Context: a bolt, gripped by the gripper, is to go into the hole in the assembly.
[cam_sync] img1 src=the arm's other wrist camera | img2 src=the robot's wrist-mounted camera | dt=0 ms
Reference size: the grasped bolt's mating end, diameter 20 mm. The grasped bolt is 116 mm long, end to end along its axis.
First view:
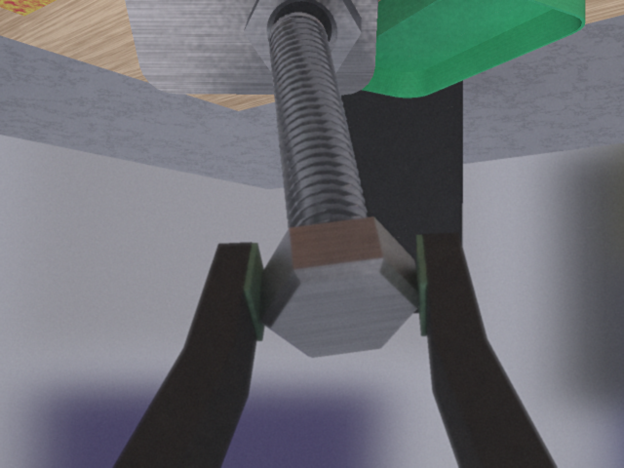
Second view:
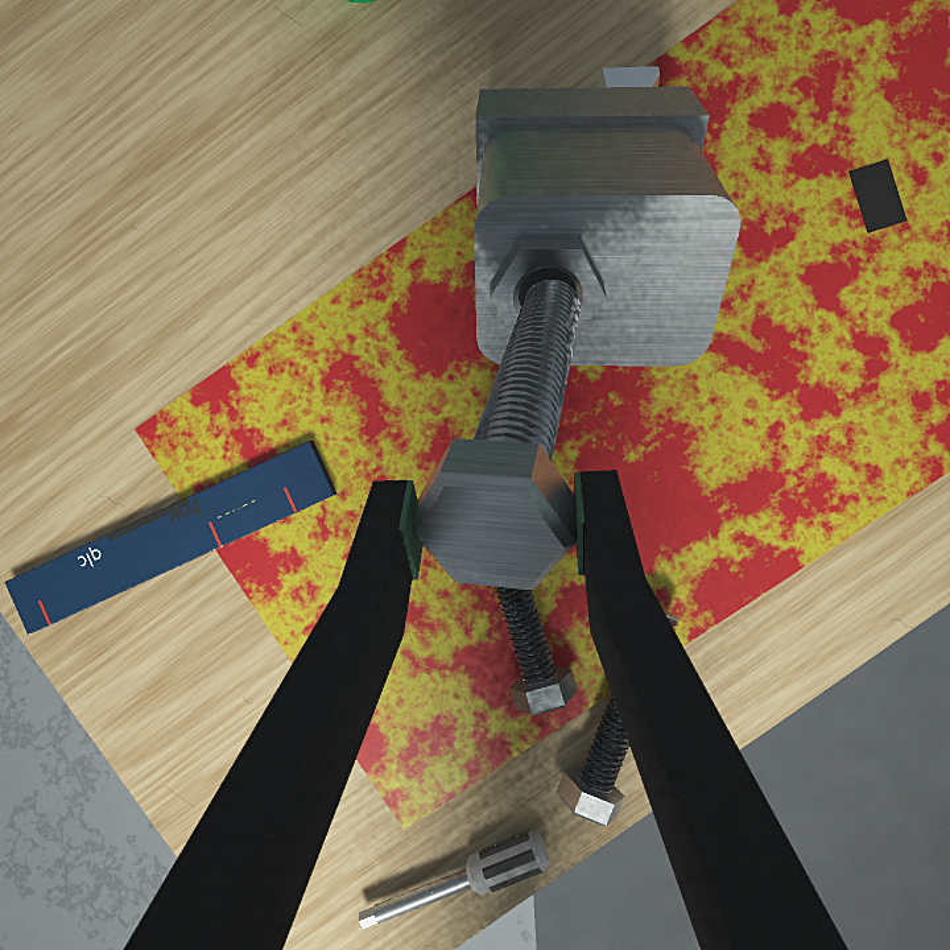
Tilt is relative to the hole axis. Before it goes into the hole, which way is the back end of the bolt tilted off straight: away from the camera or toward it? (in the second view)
The back end is tilted 6° toward the camera.
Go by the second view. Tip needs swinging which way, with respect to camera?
Toward the camera.
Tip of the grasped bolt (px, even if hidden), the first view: [297, 38]
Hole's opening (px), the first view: [302, 32]
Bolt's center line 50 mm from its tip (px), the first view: [312, 128]
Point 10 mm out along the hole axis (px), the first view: [300, 45]
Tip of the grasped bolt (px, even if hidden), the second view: [551, 306]
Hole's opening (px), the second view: [547, 298]
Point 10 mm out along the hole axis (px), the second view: [548, 313]
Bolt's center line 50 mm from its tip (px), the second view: [531, 379]
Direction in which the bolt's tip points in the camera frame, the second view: [0.20, -0.61, 0.77]
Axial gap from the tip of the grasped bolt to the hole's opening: 4.8 mm
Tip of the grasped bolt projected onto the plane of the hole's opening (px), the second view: [551, 299]
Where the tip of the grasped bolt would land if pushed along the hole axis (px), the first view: [298, 31]
